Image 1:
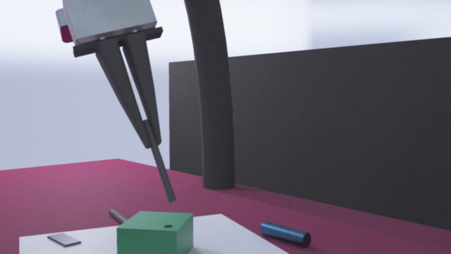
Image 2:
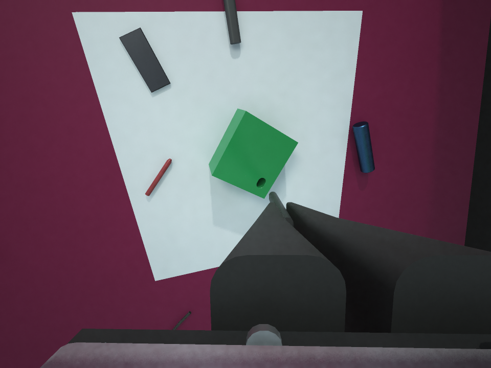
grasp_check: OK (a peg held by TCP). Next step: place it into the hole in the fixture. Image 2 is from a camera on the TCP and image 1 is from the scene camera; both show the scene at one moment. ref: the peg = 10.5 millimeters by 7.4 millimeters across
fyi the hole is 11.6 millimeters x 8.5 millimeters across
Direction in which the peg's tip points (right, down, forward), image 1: [0.33, 0.94, -0.09]
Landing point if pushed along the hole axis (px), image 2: [264, 186]
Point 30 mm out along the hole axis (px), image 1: [168, 197]
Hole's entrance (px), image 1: [168, 226]
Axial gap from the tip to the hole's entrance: 26 mm
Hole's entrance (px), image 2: [261, 183]

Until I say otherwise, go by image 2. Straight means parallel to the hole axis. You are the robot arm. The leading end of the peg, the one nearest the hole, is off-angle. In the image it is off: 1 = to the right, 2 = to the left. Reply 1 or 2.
1

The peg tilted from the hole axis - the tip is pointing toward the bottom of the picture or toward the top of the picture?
Down

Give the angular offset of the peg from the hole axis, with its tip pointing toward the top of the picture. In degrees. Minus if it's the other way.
-15

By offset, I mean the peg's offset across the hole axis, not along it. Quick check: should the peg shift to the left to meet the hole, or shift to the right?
It should shift to the left.

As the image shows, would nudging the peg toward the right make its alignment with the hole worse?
Yes
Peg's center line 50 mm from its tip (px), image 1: [157, 155]
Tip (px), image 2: [272, 197]
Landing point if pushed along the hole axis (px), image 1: [172, 227]
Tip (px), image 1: [172, 201]

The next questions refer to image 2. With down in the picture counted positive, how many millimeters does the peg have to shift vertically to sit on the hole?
-4 mm

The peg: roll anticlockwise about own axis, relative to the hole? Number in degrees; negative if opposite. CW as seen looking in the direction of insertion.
29

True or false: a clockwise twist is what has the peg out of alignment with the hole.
False
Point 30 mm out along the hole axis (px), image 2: [270, 194]
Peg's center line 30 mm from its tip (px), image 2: [276, 203]

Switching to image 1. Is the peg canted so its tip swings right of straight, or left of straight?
Right

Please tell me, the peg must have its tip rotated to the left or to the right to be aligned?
To the left.

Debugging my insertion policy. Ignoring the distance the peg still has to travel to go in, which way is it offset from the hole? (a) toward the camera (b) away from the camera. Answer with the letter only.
a

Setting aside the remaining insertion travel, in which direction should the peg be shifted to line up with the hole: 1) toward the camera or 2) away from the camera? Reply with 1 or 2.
2
